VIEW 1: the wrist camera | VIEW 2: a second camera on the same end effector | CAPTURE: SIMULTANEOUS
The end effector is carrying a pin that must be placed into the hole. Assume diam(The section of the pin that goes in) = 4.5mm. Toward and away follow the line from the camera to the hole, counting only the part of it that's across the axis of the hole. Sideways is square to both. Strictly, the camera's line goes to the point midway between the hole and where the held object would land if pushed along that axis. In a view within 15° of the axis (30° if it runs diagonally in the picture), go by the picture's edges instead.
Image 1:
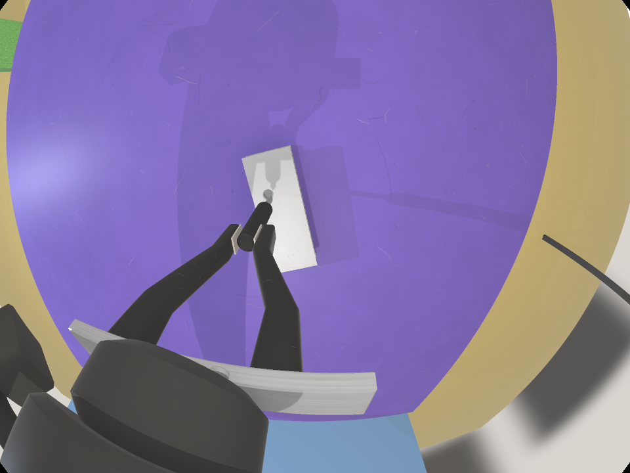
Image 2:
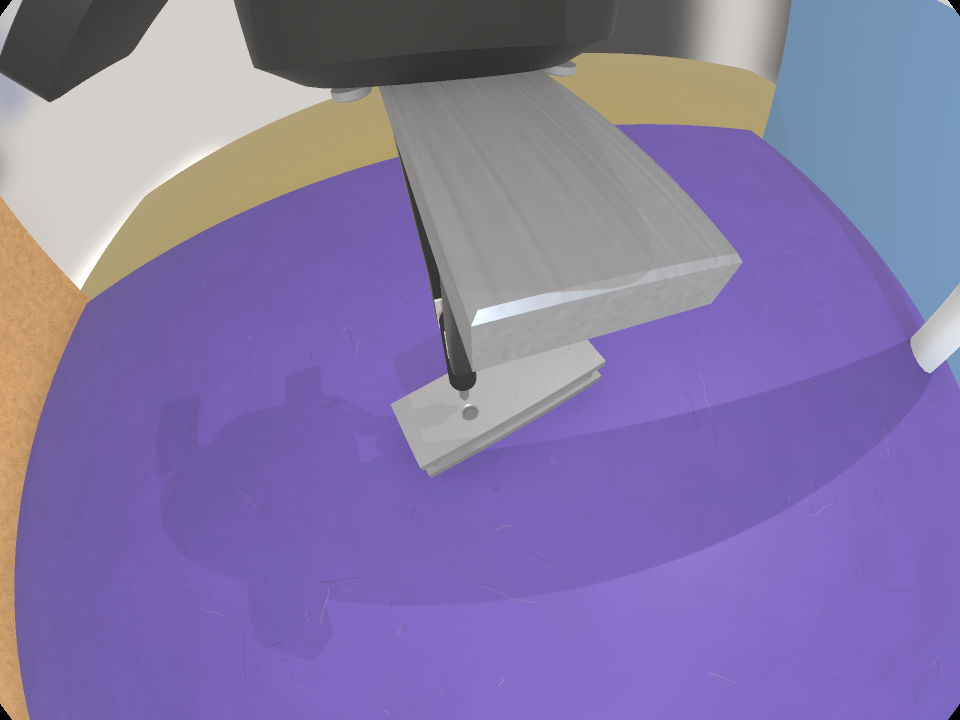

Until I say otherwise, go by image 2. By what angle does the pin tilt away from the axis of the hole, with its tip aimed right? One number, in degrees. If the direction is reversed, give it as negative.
-6
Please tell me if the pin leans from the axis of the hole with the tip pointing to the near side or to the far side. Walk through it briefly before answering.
Tip at (464, 400)
20 mm back along its center line: (463, 383)
If it were straight, that would be at (456, 380)
The difference has a component of 4.5 px to the near side
At about 1.99 px/mm, that's 4.5 / 1.99 = 2.3 mm
Its rear end leans asin(2.3 / 20) = 7° that way, so its tip points to the far side
Answer: Far side
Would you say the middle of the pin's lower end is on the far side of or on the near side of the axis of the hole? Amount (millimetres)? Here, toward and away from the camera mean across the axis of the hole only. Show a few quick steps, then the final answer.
Image 2: tip at (464, 400), hole at (469, 411)
Image 1: tip at (271, 196), hole at (268, 194)
Let g be the gap along the axis, d the offset away from image 2's camera, and s the offset to the right in image 2
s ≈ 0.0 mm
In image 2 it looks 6.1 mm out along the axis: 0.43 g + 0.9 d = 6.1
In image 1 it looks 0.0 mm out along the axis: 0.27 g - 0.51 d + 0.81 s = 0.0
Solving: g = 6.7 mm, d = 3.6 mm
Answer: Far side, 3.6 mm
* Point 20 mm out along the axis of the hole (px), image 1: (265, 201)
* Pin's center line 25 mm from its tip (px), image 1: (264, 209)
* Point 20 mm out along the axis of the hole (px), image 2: (462, 394)
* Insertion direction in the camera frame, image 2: [0.14, 0.52, 0.84]
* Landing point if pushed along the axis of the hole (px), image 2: (467, 405)
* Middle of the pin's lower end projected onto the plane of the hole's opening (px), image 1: (272, 194)
